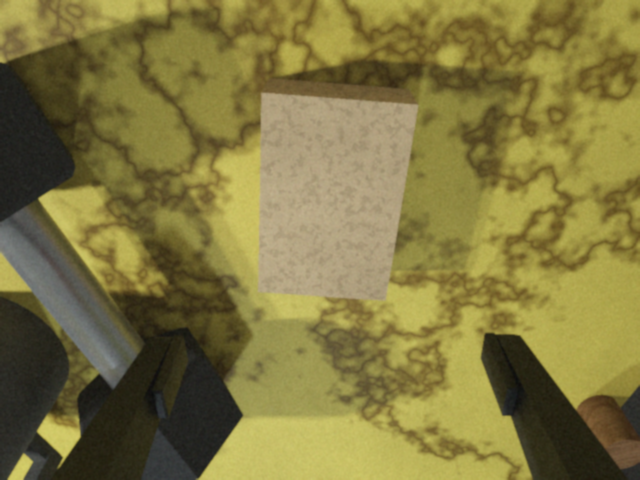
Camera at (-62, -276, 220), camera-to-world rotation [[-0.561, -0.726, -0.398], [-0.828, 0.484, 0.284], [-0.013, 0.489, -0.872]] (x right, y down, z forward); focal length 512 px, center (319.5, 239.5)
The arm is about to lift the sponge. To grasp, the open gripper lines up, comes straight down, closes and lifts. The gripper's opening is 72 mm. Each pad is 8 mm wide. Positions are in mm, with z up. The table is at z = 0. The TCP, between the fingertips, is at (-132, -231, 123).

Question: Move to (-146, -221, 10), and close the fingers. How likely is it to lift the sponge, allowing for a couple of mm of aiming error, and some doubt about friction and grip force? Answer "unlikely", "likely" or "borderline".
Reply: likely

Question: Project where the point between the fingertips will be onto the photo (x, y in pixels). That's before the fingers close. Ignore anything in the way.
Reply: (330, 208)

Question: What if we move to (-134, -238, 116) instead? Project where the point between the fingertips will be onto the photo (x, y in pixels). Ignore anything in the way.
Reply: (360, 318)

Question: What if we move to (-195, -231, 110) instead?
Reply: (443, 447)

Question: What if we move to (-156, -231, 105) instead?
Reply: (378, 358)

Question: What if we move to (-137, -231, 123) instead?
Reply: (343, 358)

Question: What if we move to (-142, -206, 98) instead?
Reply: (284, 346)

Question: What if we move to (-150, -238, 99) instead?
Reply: (388, 321)

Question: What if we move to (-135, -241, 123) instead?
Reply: (376, 337)

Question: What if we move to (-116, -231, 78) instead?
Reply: (303, 214)
